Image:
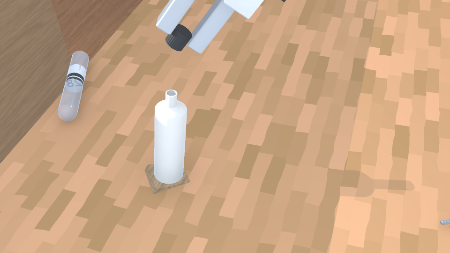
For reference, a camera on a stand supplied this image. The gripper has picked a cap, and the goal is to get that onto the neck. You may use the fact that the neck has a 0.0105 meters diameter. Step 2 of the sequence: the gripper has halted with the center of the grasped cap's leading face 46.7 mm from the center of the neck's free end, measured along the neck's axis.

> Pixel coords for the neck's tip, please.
(171, 92)

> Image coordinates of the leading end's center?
(173, 44)

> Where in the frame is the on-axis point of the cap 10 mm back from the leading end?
(180, 35)

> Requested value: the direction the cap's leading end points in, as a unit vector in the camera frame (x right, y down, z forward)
[-0.58, 0.65, 0.49]

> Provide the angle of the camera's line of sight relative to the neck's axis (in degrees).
54 degrees

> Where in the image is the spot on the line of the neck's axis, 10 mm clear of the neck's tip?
(171, 83)

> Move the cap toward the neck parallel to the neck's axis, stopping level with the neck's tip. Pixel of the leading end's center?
(172, 89)

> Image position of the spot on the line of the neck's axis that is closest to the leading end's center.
(172, 47)

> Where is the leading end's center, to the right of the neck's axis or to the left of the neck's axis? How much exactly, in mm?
Right, 1 mm

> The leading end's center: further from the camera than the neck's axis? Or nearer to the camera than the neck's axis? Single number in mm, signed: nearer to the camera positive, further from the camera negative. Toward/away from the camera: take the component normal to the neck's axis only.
-5

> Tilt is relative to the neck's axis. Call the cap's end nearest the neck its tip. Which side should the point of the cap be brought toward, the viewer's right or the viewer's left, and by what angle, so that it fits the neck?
The viewer's right, 30°

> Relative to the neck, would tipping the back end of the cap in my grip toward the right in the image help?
No

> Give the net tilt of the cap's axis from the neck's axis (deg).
30 degrees
